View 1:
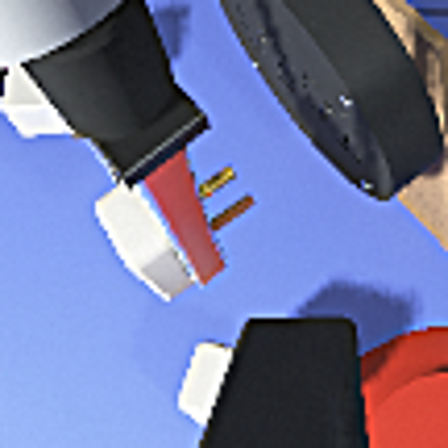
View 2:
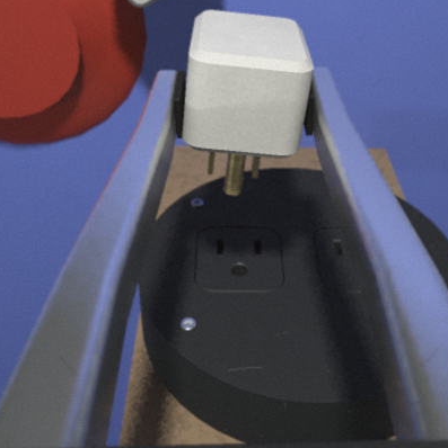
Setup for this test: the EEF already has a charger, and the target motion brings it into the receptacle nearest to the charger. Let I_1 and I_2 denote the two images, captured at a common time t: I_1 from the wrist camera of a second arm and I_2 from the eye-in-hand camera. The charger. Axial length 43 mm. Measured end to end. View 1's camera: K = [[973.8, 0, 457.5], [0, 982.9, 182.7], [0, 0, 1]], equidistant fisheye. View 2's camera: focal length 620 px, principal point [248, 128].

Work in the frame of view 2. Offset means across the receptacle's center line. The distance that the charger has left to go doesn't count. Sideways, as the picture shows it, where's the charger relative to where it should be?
Too far left

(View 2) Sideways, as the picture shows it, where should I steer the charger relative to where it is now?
Further right

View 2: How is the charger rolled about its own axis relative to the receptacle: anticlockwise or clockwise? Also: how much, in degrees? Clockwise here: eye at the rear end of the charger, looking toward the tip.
clockwise, 1°

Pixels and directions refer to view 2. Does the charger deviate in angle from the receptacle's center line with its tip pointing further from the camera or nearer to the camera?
nearer

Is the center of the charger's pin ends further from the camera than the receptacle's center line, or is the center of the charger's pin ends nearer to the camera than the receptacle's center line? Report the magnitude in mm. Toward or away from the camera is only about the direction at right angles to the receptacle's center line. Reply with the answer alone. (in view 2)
nearer, 12 mm

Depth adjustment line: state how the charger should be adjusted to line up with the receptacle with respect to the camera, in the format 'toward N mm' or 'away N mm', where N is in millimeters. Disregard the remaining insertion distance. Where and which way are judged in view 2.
away 12 mm
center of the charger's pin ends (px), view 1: [238, 177]
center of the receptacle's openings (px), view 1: [332, 118]
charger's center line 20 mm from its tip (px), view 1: [188, 213]
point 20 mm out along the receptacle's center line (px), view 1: [286, 153]
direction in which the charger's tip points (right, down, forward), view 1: [0.80, -0.57, 0.18]
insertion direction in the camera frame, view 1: [0.75, -0.60, 0.27]
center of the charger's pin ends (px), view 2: [232, 180]
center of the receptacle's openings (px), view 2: [239, 257]
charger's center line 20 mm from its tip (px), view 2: [240, 116]
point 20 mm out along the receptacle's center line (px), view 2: [240, 209]
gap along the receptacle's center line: 39 mm
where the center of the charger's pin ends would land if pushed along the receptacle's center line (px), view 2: [229, 282]
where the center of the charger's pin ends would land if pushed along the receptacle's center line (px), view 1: [332, 106]
